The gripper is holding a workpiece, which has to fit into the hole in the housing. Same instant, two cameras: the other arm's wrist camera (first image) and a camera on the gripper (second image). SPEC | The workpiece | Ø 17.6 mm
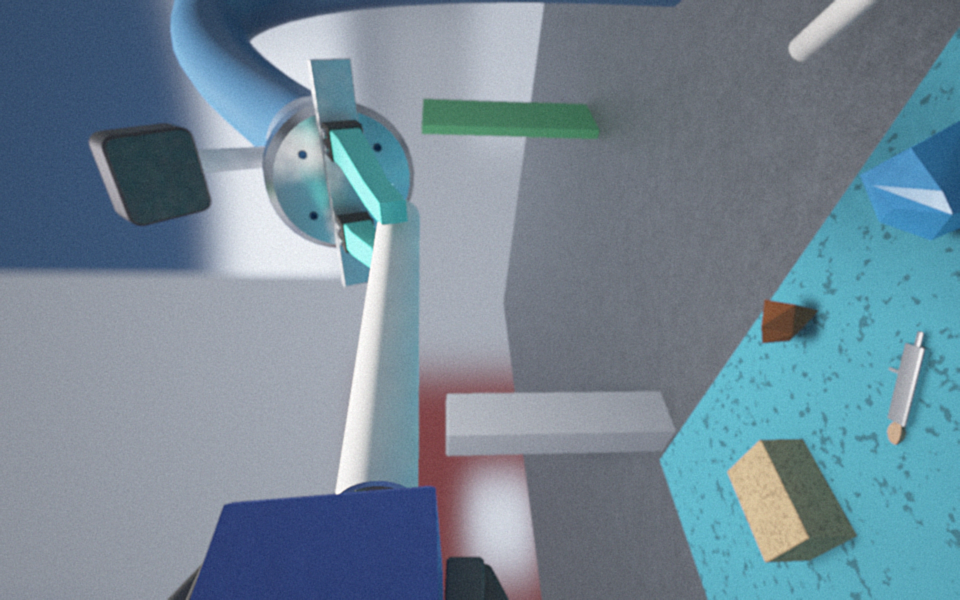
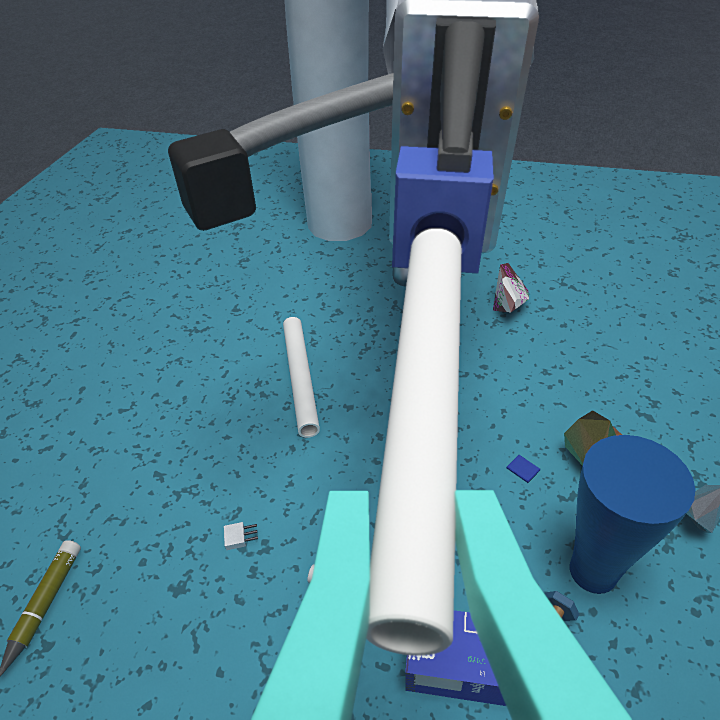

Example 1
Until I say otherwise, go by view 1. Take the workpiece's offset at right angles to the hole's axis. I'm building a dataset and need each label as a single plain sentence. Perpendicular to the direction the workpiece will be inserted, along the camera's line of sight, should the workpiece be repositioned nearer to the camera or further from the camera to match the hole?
It should be repositioned further from the camera.

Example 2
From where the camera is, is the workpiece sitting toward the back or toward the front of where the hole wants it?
front

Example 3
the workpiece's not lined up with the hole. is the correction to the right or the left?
to the left
